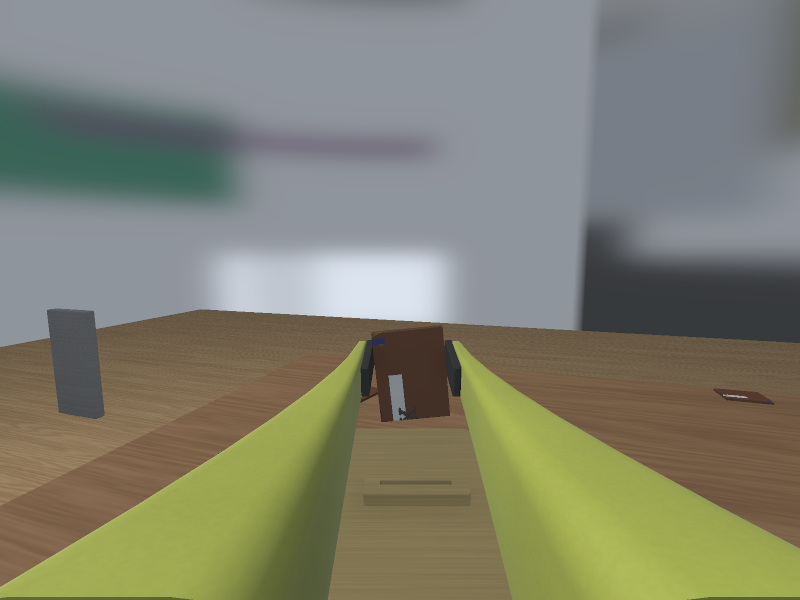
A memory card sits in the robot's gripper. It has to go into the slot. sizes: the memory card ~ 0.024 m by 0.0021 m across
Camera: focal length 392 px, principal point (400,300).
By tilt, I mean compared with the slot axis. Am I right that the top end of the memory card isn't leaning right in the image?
Yes

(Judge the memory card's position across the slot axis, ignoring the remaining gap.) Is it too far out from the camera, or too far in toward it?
Too far out from the camera, 6 mm.

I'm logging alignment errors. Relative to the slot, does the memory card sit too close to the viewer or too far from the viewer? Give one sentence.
It sits too far from the viewer.

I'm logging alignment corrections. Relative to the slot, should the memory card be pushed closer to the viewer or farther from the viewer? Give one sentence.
It should be pushed closer to the viewer.

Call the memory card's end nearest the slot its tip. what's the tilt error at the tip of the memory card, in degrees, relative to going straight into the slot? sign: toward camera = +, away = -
-2.0°

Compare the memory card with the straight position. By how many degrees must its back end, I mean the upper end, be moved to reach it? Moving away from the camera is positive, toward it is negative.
+2.0°

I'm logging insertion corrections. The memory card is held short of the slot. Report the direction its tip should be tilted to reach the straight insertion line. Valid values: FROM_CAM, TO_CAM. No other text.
TO_CAM
